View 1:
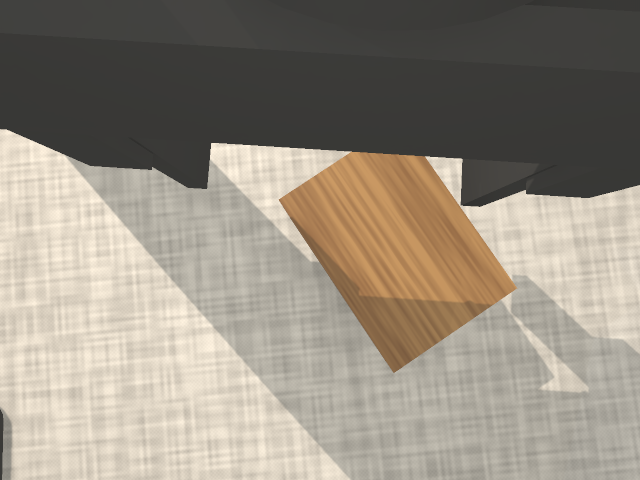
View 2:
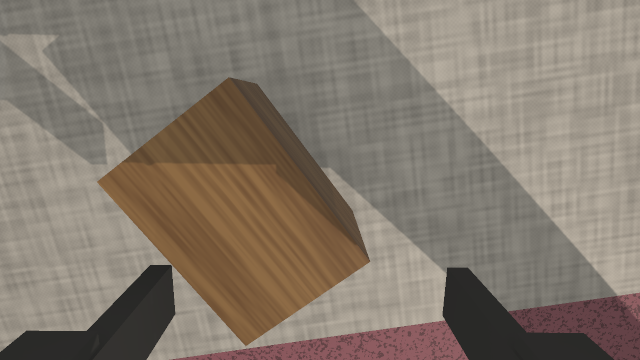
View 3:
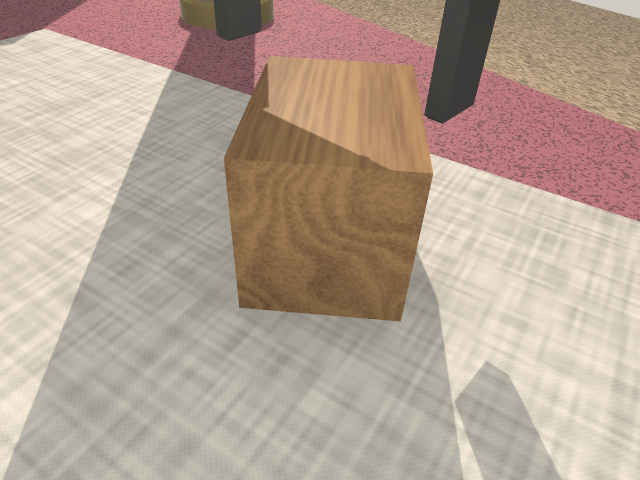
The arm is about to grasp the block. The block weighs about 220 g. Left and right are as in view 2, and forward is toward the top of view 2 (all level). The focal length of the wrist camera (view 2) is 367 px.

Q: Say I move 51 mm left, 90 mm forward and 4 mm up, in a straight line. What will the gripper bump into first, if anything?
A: The block

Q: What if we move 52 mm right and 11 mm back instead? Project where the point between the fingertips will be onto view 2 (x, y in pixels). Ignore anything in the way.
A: (436, 311)

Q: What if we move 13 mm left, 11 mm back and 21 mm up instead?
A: (274, 347)

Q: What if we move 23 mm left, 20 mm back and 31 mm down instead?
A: (265, 294)

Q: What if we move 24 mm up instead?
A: (309, 325)
